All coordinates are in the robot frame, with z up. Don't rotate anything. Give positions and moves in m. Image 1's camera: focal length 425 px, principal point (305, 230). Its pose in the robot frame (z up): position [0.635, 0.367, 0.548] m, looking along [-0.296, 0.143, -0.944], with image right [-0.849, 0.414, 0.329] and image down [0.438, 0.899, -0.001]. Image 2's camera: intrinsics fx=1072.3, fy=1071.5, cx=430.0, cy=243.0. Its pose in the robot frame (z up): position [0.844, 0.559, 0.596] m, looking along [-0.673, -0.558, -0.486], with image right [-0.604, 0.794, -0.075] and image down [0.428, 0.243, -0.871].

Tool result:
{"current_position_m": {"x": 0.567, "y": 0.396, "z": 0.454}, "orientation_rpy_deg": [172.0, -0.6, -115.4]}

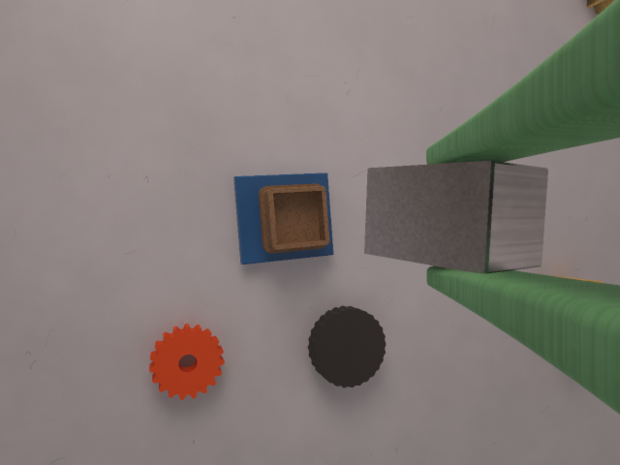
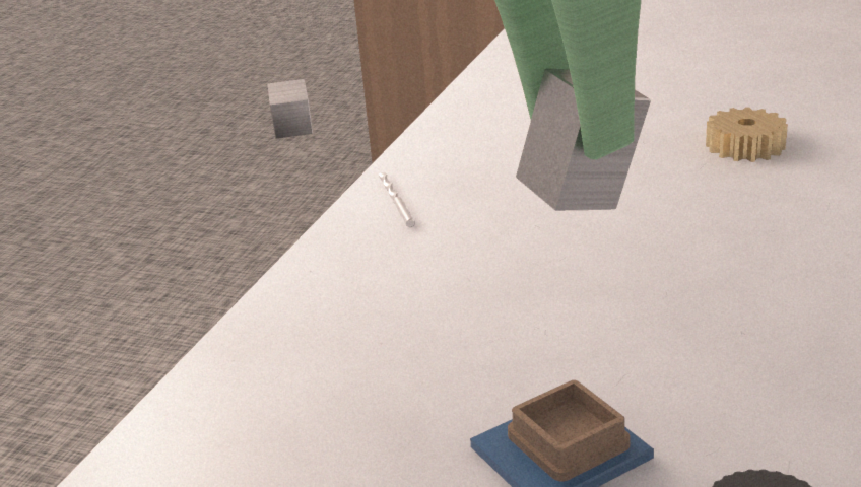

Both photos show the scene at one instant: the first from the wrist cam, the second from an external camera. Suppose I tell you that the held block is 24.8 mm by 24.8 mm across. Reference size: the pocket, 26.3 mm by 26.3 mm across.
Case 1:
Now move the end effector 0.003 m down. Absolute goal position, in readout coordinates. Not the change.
{"x": 0.567, "y": 0.396, "z": 0.451}
